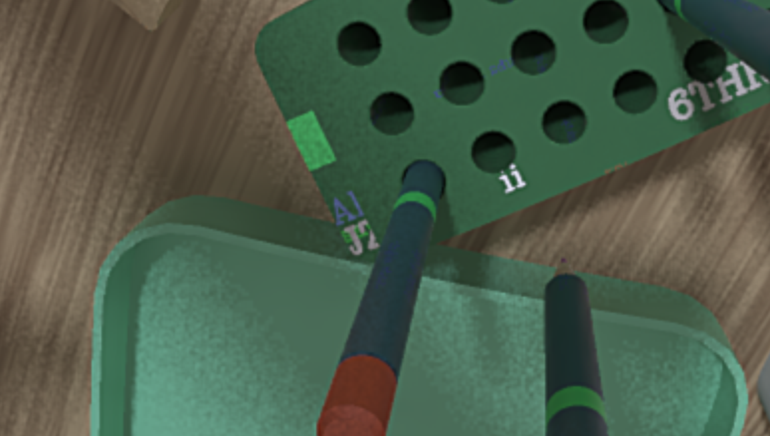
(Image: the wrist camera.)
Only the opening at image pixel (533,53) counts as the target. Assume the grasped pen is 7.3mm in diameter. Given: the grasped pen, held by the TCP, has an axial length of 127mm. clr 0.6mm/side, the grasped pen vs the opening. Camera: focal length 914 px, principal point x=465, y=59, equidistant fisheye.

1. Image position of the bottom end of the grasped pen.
x=563, y=259

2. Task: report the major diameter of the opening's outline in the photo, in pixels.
46

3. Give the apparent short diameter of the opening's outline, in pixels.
45

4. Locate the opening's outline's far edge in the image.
x=537, y=75

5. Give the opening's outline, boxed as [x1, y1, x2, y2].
[510, 30, 556, 75]

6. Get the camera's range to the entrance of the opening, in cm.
16.9 cm

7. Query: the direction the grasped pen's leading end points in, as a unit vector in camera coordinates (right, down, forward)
[0.07, -0.12, 0.99]

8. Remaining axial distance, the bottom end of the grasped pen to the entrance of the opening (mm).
Unclear when looking along the axis: about 5 to 23 mm. A side view would help.

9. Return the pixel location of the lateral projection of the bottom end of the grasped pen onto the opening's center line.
x=535, y=65

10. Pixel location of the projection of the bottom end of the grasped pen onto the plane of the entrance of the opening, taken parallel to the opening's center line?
x=559, y=234

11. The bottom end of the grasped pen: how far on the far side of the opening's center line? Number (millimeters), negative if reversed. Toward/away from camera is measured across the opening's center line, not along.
36.1

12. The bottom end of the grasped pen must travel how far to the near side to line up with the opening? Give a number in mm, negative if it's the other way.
36.1

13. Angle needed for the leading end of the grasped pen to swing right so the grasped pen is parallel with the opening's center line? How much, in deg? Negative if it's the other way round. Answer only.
-1

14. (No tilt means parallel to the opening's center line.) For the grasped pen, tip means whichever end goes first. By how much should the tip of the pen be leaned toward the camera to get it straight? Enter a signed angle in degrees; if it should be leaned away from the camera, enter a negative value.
4°

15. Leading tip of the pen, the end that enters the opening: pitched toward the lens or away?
Away
